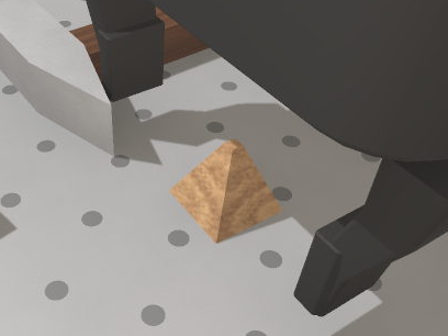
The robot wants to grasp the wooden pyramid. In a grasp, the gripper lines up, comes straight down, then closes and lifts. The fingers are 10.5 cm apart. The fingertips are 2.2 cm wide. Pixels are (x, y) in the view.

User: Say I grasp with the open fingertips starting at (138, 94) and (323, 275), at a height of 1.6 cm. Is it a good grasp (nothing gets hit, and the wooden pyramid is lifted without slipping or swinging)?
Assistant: Yes.
